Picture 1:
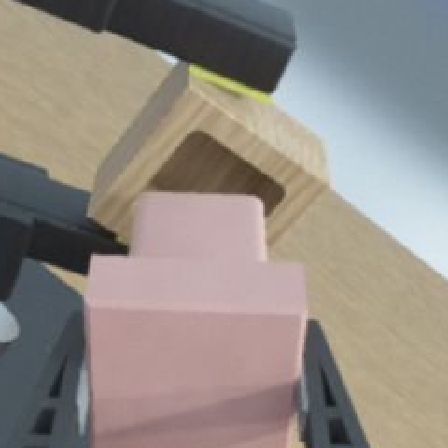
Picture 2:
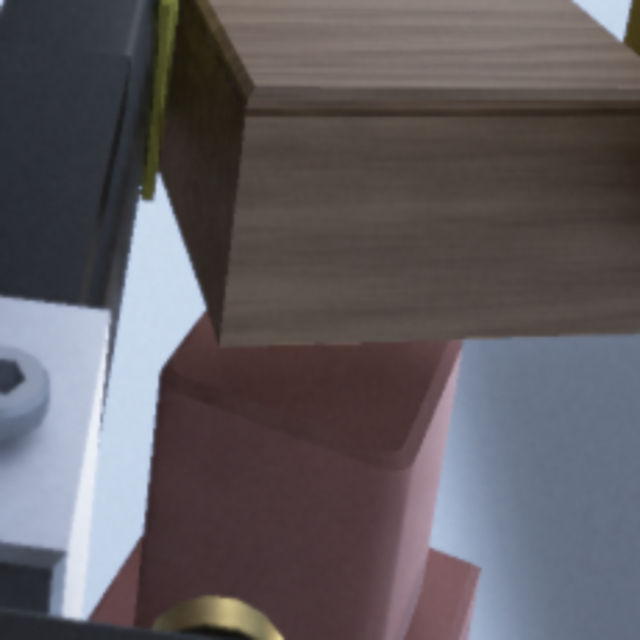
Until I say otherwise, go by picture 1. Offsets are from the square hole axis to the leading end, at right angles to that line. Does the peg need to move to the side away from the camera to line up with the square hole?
No

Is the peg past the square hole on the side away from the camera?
Yes

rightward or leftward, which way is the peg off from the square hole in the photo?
leftward

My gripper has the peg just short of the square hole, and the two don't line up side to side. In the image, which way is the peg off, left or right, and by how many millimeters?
Left, 1.8 mm

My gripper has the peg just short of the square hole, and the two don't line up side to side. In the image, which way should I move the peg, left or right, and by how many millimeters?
Right, 1.8 mm

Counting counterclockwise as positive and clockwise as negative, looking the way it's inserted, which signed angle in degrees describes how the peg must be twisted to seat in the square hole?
-35°

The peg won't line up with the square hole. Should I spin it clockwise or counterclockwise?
Spin it 35° clockwise.
